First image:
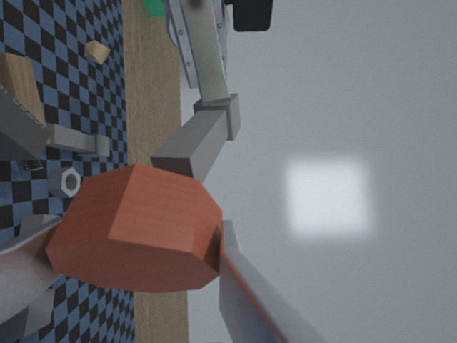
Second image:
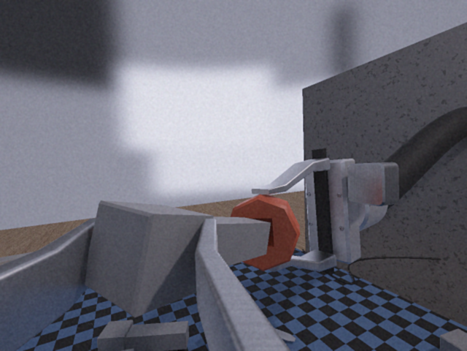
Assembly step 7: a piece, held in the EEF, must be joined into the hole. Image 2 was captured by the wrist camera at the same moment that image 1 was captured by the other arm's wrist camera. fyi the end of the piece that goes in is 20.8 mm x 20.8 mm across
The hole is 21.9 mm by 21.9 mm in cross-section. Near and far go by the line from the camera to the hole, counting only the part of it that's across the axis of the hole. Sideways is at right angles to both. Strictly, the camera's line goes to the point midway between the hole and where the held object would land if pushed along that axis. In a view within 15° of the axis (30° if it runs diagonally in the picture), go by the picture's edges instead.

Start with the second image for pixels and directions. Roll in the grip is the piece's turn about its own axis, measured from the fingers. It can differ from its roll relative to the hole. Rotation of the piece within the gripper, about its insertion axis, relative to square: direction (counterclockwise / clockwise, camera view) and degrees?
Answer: clockwise, 10°

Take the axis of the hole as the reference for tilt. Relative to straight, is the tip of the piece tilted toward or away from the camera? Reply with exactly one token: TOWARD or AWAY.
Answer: AWAY

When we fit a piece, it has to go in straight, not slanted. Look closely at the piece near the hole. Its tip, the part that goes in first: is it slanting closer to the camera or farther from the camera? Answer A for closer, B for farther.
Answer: B

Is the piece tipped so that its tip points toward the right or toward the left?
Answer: Its tip points toward the right.

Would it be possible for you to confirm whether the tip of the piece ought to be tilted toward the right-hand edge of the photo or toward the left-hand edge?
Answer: It ought to be tilted toward the left-hand edge.

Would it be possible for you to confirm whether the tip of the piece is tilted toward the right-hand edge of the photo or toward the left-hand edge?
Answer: It is tilted toward the right-hand edge.

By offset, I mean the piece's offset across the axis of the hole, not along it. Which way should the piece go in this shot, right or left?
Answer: It should go right.

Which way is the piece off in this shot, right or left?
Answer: It's off to the left.

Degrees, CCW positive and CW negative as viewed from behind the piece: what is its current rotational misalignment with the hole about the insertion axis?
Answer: -10°

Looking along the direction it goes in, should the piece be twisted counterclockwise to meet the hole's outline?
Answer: Yes.

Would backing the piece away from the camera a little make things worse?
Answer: No

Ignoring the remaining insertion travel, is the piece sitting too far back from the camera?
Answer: No.

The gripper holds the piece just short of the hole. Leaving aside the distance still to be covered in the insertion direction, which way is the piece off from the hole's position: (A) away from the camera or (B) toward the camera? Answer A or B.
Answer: B
